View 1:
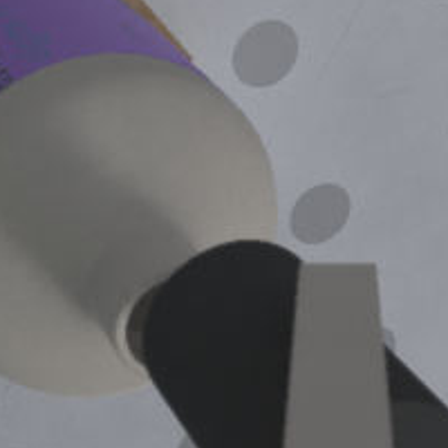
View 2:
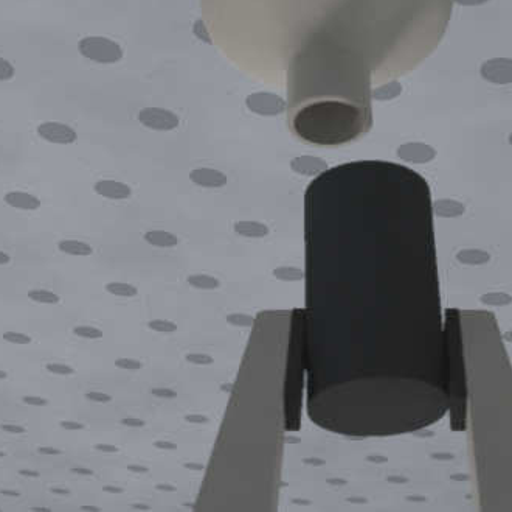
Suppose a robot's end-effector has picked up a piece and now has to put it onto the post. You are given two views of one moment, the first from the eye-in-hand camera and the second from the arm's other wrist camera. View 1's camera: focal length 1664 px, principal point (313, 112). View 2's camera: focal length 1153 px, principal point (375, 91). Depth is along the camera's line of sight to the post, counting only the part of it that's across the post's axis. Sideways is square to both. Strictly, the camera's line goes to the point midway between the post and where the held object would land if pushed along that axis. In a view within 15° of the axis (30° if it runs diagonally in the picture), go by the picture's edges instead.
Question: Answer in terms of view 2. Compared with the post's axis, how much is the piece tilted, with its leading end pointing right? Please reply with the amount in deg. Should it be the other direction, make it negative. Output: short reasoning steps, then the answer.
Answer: Leading end at (367, 195)
30 mm back along its center line: (378, 402)
If it were straight, that would be at (376, 401)
The difference has a component of 1.9 px right
At about 8.24 px/mm, that's 1.9 / 8.24 = 0.2 mm
Its tail end leans asin(0.2 / 30) = 0° that way
=> 0
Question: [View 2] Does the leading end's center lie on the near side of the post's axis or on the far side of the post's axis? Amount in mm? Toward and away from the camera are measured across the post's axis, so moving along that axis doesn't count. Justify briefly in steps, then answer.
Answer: View 2: leading end at (367, 195), post at (329, 123)
View 1: leading end at (233, 327), post at (175, 325)
Let g be the gap along the axis, d the offset away from view 2's camera, and s the offset to the right in view 2
s ≈ 5.0 mm
In view 2 it looks 10.0 mm out along the axis: 0.79 g + 0.61 d - 0.01 s = 10.0
In view 1 it looks 4.0 mm across the axis (right is positive): 0.88 d + 0.47 s = 4.0
Solving: g = 11.3 mm, d = 1.9 mm
=> far side, 1.9 mm
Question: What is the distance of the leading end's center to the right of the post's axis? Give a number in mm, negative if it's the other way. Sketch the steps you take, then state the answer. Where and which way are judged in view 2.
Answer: Leading end at (367, 195), post at (329, 123)
Gap along the axis ≈ 11.3 mm
Pushed straight on, it lands at (364, 130)
Its miss has a component of 34.7 px right
Scale that way ≈ 6.99 px/mm
Offset = 34.7 / 6.99 = 5.0 mm
=> 5.0
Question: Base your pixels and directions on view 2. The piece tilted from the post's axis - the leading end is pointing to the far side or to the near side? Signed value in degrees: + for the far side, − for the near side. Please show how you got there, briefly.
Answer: Leading end at (367, 195)
30 mm back along its center line: (378, 402)
If it were straight, that would be at (376, 401)
The difference has a component of 1.0 px to the far side
At about 3.51 px/mm, that's 1.0 / 3.51 = 0.3 mm
Its tail end leans asin(0.3 / 30) = 1° that way, so its leading end points to the near side
=> -1
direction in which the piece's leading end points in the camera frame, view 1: [-0.40, -0.32, 0.86]
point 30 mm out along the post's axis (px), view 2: (333, 312)
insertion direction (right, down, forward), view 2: [-0.04, -0.77, 0.63]
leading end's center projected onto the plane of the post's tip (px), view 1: (192, 275)
